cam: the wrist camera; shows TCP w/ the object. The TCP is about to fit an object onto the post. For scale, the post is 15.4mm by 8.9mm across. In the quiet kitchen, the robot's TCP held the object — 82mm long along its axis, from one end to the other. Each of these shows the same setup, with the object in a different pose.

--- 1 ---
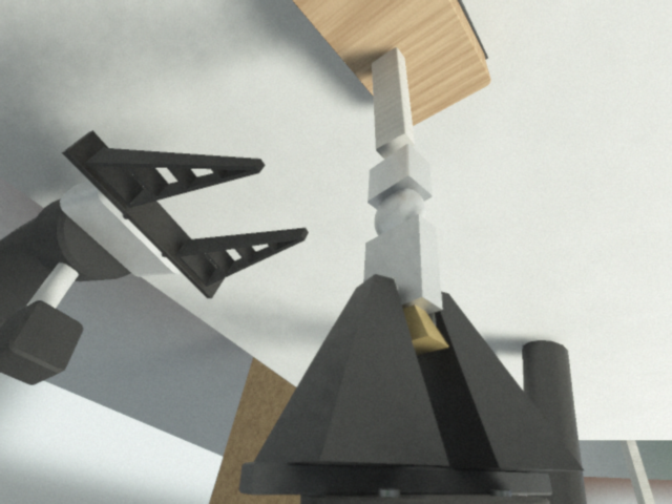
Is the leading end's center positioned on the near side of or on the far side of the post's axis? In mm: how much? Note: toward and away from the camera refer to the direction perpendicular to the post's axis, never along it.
2 mm to the far side

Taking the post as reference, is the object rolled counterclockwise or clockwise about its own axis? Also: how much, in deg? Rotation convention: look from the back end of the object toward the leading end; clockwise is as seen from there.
9° counterclockwise
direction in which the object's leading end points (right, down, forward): [0.09, -0.81, 0.58]

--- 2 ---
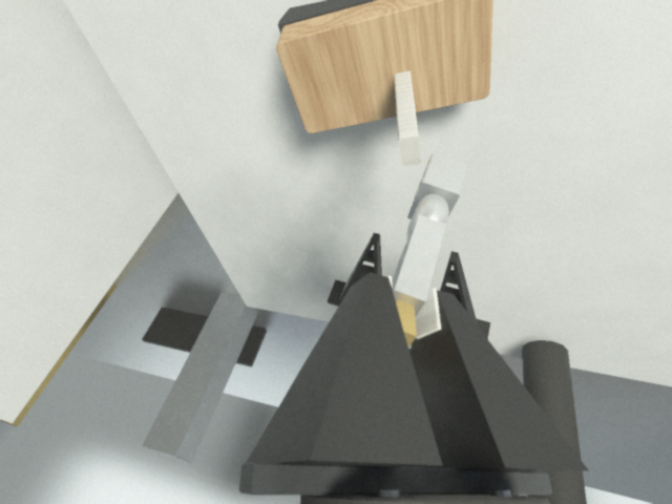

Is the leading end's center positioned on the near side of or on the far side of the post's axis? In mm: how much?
4 mm to the far side

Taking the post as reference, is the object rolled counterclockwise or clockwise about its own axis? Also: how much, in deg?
22° clockwise
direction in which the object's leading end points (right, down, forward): [0.35, -0.75, 0.57]

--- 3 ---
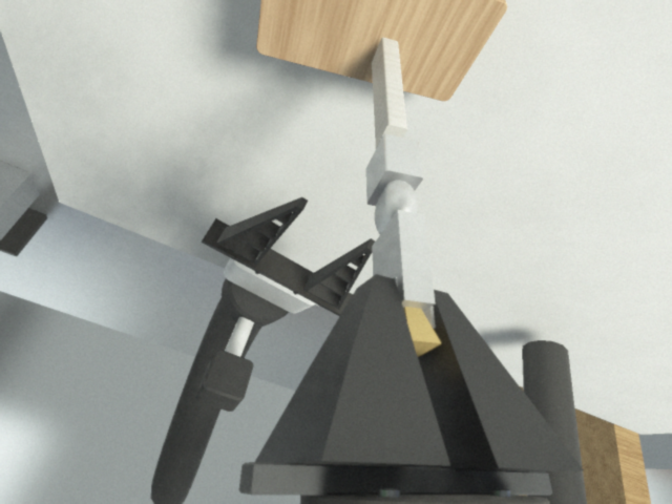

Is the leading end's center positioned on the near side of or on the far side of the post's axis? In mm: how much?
0 mm

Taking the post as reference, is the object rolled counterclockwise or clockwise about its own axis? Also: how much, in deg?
0°
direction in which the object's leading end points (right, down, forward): [0.02, -0.87, 0.50]

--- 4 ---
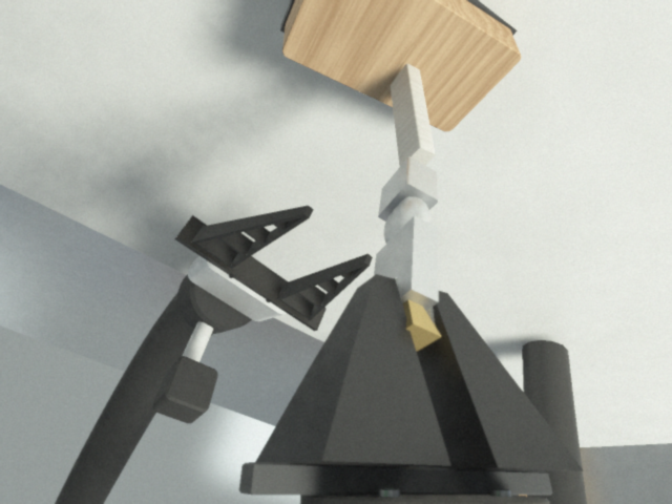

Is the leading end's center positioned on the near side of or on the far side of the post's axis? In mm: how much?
3 mm to the far side

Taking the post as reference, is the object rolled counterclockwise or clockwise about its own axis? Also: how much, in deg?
1° counterclockwise
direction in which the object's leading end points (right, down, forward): [0.16, -0.73, 0.66]

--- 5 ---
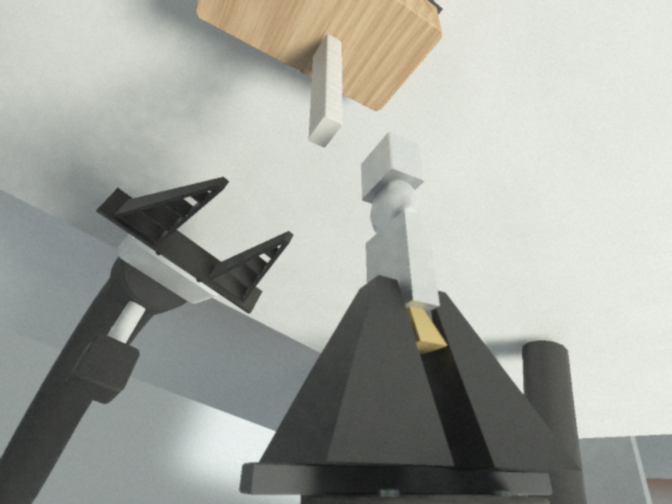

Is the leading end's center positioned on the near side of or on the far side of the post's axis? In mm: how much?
2 mm to the far side

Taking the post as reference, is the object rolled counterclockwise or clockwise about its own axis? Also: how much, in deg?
4° counterclockwise
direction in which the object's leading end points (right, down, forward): [0.01, -0.87, 0.49]

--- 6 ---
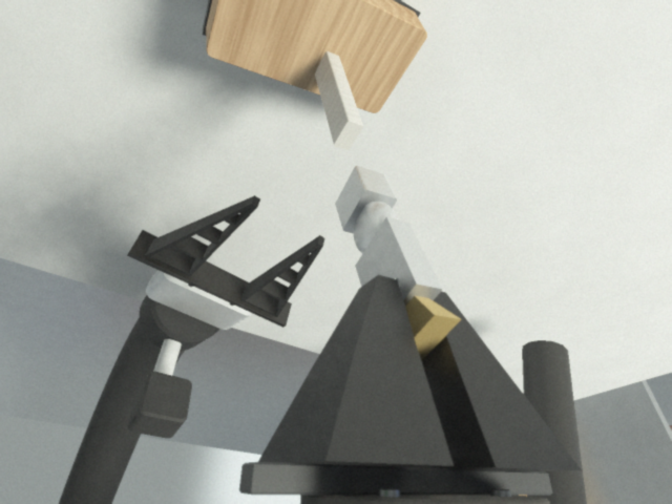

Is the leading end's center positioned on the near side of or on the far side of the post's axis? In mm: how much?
5 mm to the far side

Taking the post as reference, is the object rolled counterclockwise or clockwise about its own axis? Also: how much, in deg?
0°
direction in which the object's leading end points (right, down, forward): [-0.18, -0.67, 0.72]

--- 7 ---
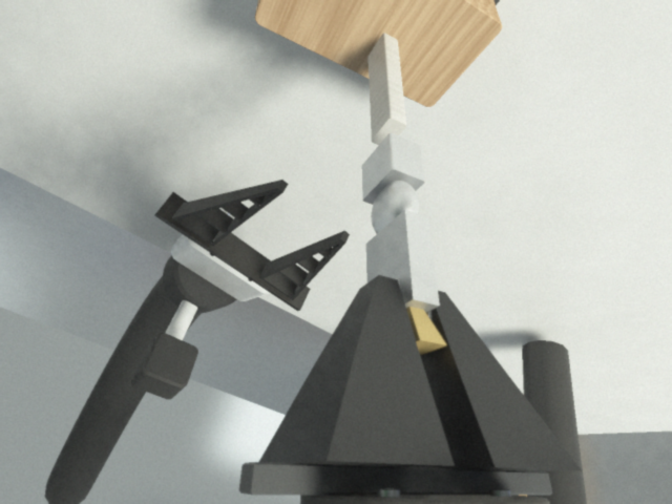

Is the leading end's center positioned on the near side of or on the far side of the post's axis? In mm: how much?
0 mm

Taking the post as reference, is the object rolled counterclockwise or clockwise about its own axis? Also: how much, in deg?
0°
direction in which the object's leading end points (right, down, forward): [0.02, -0.87, 0.50]
